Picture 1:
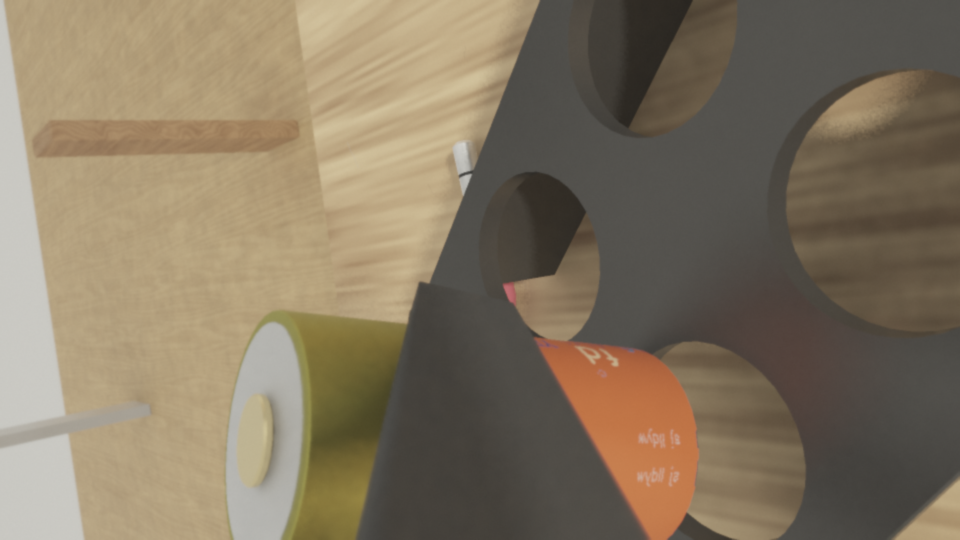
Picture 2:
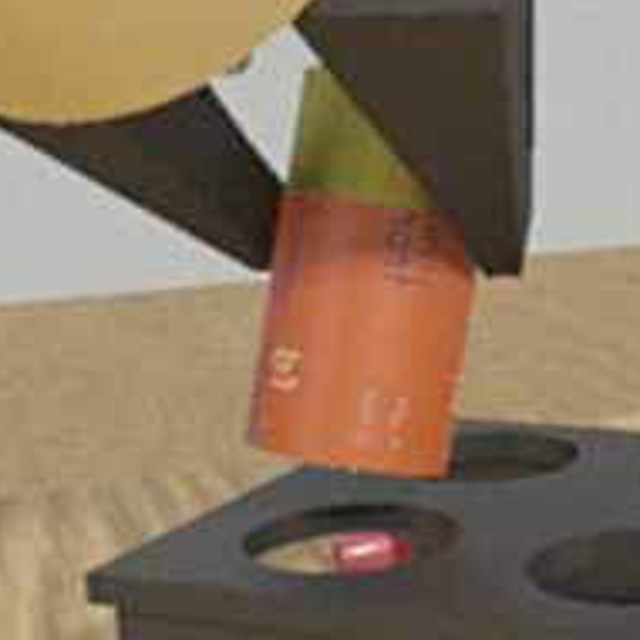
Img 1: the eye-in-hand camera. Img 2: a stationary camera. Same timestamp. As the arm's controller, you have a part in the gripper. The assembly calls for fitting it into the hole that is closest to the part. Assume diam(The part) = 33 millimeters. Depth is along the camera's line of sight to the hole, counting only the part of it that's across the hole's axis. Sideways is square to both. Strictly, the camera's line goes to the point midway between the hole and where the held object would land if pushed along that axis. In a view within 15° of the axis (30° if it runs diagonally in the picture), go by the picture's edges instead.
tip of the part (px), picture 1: (624, 447)
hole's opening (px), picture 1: (705, 446)
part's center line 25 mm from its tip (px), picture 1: (498, 445)
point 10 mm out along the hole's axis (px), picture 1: (667, 462)
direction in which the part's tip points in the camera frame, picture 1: [0.84, 0.13, 0.52]
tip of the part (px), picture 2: (344, 458)
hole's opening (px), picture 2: (352, 535)
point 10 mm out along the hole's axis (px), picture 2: (348, 474)
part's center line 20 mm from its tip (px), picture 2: (364, 336)
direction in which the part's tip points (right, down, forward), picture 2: [-0.17, 0.99, 0.03]
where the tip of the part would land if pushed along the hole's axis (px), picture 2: (348, 519)
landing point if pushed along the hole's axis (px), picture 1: (663, 432)

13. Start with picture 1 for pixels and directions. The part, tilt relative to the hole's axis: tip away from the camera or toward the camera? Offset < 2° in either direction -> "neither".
neither

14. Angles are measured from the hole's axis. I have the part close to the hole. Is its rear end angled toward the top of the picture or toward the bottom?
Top

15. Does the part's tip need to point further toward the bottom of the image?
No

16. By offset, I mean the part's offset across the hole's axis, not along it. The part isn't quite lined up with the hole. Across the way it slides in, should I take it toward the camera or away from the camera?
toward

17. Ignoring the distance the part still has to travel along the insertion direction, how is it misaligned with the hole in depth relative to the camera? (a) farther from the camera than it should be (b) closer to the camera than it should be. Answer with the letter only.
a
